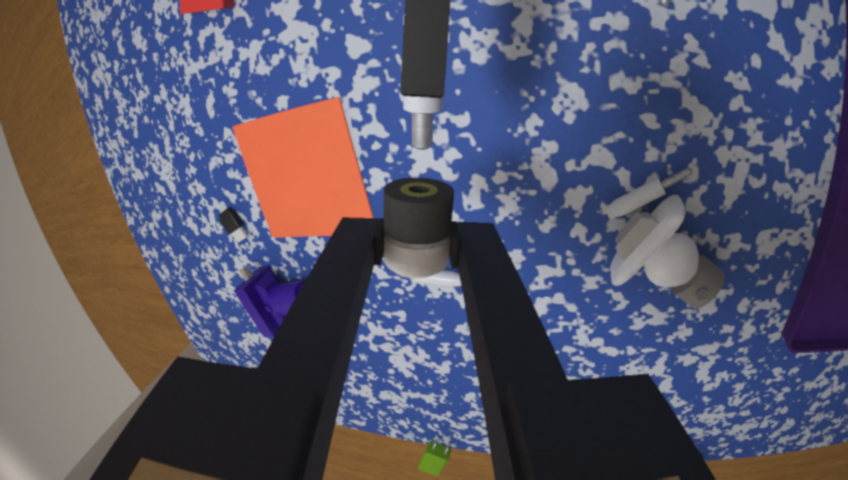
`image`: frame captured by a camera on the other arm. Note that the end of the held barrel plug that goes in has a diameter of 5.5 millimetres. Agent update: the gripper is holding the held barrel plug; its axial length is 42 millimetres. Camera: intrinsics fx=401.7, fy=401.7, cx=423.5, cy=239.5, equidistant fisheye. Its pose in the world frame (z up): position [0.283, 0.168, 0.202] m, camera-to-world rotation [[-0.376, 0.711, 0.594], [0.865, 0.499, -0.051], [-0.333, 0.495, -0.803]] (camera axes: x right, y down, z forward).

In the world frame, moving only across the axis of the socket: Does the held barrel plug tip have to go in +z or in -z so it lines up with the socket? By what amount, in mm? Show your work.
Move right ≈ -0.4 mm, along [-0.34, 0.88, -0.32]
Move away from the camera ≈ -1.9 mm, along [0.18, -0.28, -0.94]
z: -0.4 × -0.32 + -1.9 × -0.94 = 1.9 mm
=> +z, 1.9 mm
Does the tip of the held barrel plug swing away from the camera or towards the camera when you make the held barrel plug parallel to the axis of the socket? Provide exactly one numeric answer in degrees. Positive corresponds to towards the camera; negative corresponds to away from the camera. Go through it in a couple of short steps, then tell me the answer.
Tip at (422, 147)
10 mm back along its center line: (422, 111)
If it were straight, that would be at (423, 110)
The difference has a component of 0.6 px towards the camera
At about 0.68 px/mm, that's 0.6 / 0.68 = 0.9 mm
Its rear end leans asin(0.9 / 10) = 5° that way, so its tip points away from the camera
=> +5
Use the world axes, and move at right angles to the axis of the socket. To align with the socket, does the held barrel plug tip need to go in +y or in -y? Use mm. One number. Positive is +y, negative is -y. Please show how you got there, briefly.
Move right ≈ -0.4 mm, along [-0.34, 0.88, -0.32]
Move away from the camera ≈ -1.9 mm, along [0.18, -0.28, -0.94]
y: -0.4 × 0.88 + -1.9 × -0.28 = 0.2 mm
=> +0.2
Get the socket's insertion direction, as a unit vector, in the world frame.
[0.92, 0.38, 0.06]
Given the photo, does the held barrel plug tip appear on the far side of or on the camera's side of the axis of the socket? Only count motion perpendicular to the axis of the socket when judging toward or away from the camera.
Far side
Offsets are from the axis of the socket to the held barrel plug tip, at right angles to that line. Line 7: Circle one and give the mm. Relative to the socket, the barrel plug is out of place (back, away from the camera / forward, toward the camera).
Back, away from the camera, 1.9 mm
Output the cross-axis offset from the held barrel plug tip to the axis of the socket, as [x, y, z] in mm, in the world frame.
[-0.2, 0.2, 1.9]
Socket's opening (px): (419, 189)
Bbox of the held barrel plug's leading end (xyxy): [415, 144, 429, 149]
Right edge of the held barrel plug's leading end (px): (429, 147)
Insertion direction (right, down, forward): [-0.04, 0.88, 0.48]
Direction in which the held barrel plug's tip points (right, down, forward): [-0.02, 0.83, 0.56]
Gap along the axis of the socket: 11.5 mm
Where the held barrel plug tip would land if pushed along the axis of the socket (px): (420, 186)
